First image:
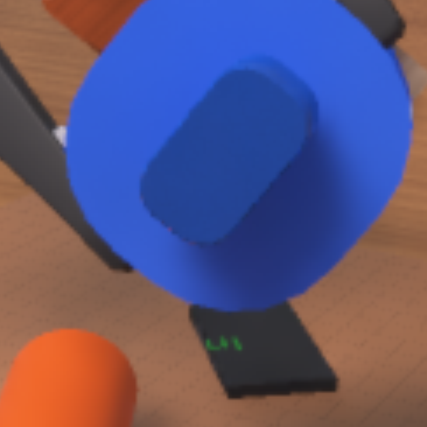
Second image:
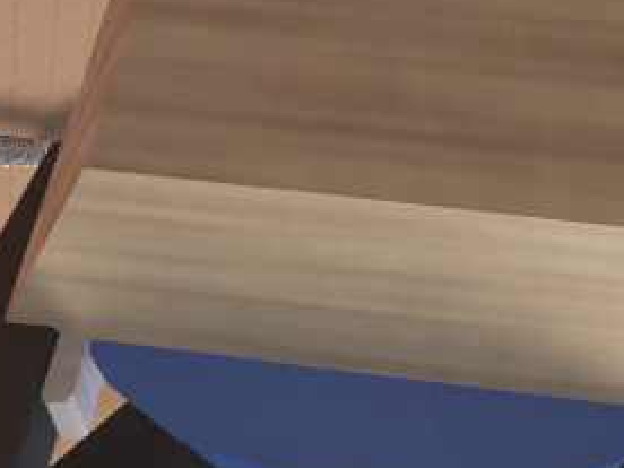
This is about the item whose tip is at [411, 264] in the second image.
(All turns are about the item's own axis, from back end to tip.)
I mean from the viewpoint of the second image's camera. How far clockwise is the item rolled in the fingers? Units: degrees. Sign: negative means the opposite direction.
+9
